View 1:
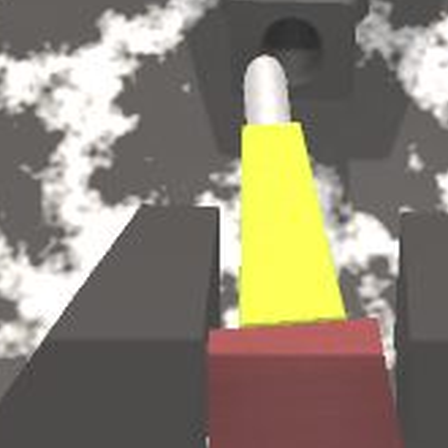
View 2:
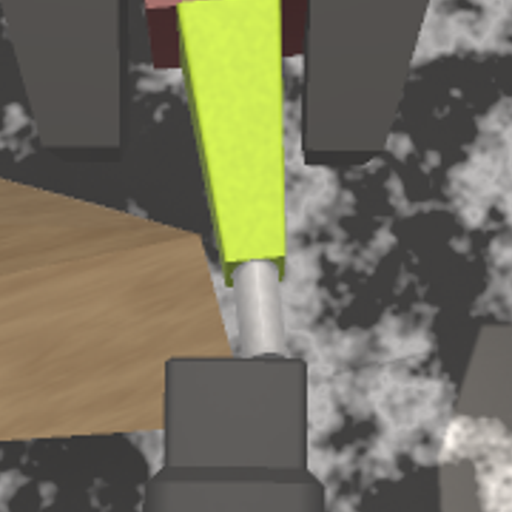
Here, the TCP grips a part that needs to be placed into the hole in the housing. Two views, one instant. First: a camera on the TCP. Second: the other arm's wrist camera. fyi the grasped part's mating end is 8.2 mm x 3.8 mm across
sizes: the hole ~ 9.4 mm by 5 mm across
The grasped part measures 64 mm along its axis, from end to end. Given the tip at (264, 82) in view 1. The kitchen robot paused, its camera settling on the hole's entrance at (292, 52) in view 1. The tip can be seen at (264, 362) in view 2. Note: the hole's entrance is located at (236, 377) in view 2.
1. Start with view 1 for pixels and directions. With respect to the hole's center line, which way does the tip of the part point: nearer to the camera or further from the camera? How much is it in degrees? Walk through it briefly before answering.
If it were straight, the part would be seen about 55° from end-on
It's seen about 54° from end-on
Its back end leans 55 - 54 = 1° nearer to the camera, so its tip points further from the camera
So: 1° further
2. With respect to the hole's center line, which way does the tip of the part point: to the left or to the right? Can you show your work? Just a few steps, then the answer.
Tip at (264, 82)
30 mm back along its center line: (294, 385)
If it were straight, that would be at (249, 390)
The difference has a component of 44.6 px to the right
At about 12.52 px/mm, that's 44.6 / 12.52 = 3.6 mm
Its back end leans asin(3.6 / 30) = 7° that way, so its tip points to the left
So: left
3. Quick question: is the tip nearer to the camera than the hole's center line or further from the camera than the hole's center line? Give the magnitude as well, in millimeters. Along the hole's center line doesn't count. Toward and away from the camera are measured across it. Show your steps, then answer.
View 1: tip at (264, 82), hole at (292, 52)
View 2: tip at (264, 362), hole at (236, 377)
Let g be the gap along the axis, d the offset away from view 1's camera, and s the offset to the right in view 1
s ≈ -2.3 mm
In view 1 it looks 2.7 mm out along the axis: 0.81 g + 0.58 d + 0.01 s = 2.7
In view 2 it looks 1.3 mm out along the axis: 0.98 g - 0.21 d - 0.01 s = 1.3
Solving: g = 1.8 mm, d = 2.2 mm
So: 2.2 mm further
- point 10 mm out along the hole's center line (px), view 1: (288, 147)
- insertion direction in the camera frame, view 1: [0.02, -0.85, 0.52]
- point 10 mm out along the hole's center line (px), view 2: (237, 257)
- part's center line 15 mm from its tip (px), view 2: (245, 185)
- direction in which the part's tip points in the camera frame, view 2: [0.11, 0.99, -0.06]
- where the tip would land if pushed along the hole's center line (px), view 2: (264, 383)
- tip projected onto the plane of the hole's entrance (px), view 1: (265, 65)
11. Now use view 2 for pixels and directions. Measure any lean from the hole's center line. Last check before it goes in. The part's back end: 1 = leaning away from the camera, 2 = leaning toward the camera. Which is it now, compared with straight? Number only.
2
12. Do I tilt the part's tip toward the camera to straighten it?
Yes.
